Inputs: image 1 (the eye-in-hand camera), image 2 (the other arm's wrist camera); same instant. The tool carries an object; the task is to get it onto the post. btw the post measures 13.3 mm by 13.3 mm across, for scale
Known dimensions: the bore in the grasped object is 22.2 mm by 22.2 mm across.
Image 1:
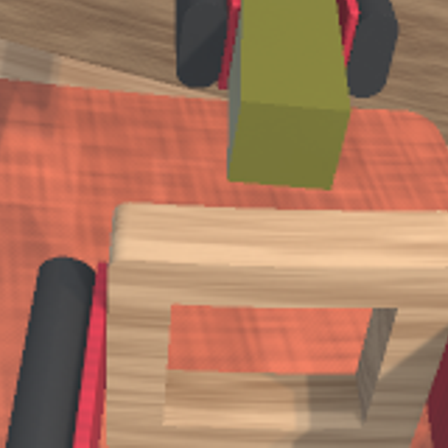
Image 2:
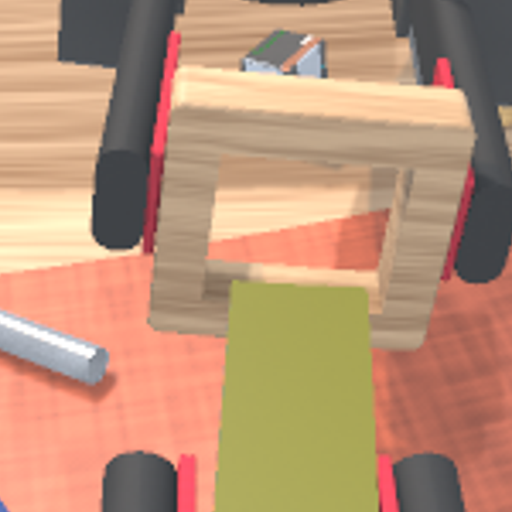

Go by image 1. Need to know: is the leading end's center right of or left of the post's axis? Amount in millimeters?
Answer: left, 2.7 mm
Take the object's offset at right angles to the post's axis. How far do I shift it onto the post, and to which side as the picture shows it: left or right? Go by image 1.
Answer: 2.7 mm to the right
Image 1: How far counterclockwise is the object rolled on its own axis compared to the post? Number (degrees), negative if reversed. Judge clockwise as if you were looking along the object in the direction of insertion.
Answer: 3
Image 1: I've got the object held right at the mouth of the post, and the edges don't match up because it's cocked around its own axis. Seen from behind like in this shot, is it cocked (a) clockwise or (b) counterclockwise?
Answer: b
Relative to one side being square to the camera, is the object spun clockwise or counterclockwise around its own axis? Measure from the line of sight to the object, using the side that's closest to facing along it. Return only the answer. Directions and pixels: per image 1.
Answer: clockwise
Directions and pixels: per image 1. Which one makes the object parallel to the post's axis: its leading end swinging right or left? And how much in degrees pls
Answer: right, 2°
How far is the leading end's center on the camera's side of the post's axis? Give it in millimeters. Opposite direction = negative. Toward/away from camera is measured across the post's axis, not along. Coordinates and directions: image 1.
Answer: -5.3
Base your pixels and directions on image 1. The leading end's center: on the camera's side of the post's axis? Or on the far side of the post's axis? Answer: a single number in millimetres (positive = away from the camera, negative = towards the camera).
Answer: 5.3
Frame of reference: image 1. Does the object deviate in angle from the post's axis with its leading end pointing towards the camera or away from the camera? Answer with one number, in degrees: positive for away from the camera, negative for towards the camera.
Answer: -1
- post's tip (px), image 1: (287, 147)
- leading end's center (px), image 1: (270, 315)
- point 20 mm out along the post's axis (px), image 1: (293, 264)
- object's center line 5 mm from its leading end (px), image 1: (272, 349)
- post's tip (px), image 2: (293, 333)
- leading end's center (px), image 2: (305, 238)
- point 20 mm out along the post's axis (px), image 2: (294, 214)
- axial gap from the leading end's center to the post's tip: 22.9 mm
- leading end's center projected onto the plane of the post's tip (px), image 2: (305, 373)
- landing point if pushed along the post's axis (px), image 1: (267, 179)
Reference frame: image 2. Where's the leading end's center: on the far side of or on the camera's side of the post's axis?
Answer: far side
